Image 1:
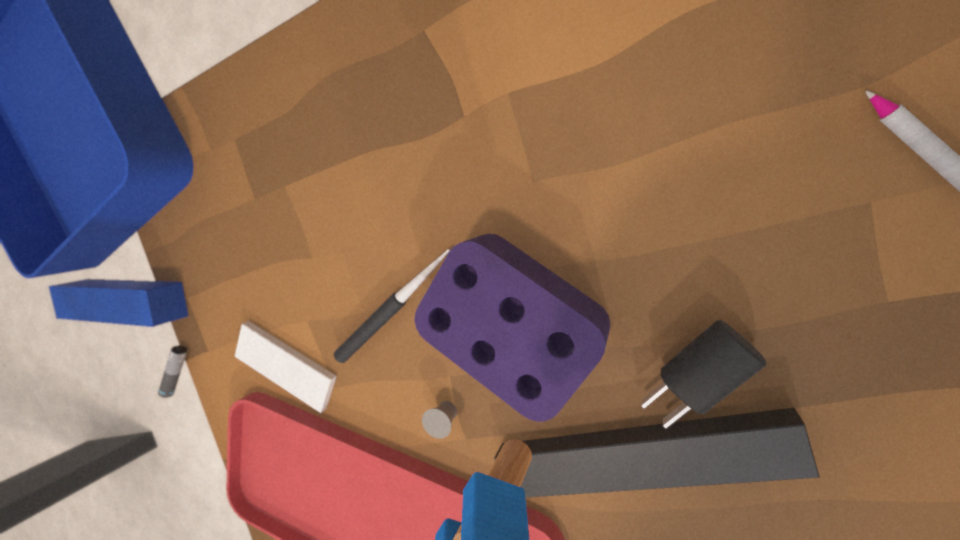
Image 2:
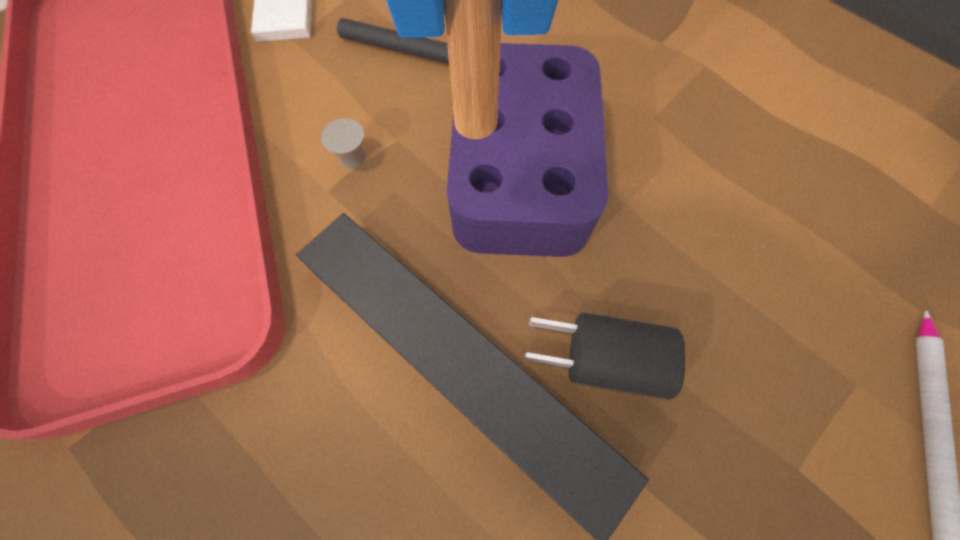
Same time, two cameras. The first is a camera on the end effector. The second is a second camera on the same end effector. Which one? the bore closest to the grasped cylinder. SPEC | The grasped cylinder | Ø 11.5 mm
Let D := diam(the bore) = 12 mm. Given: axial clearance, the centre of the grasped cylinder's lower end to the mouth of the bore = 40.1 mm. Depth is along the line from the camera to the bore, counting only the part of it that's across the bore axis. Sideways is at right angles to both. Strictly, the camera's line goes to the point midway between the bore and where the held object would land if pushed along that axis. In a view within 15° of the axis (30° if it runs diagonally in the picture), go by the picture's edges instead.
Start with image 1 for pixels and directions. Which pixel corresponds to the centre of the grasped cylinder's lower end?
(516, 453)
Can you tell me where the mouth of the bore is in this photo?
(528, 387)
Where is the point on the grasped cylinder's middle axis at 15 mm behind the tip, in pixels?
(505, 478)
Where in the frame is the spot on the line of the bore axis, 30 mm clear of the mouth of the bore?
(509, 420)
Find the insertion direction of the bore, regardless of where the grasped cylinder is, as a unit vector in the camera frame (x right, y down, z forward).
[0.35, -0.20, 0.92]
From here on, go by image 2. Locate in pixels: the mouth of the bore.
(486, 177)
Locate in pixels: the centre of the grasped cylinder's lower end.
(475, 121)
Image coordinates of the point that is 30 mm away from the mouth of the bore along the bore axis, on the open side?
(486, 121)
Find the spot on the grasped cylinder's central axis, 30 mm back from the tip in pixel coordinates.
(473, 23)
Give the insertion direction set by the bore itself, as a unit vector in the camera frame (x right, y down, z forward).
[0.01, 0.36, 0.93]
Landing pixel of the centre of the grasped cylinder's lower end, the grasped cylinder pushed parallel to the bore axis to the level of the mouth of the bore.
(477, 197)
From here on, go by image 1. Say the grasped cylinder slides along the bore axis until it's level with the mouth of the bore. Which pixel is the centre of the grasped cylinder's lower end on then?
(540, 403)
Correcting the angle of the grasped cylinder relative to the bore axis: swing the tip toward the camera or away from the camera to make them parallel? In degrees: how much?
0°
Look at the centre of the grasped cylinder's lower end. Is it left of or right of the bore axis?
right
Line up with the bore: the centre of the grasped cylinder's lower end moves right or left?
left
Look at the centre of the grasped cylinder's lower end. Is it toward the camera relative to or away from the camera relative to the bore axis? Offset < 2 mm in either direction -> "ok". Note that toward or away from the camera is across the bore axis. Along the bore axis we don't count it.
away
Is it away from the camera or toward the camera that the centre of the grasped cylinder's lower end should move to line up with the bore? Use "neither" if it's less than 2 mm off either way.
toward
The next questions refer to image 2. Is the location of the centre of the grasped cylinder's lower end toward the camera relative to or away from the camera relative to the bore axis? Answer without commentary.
toward
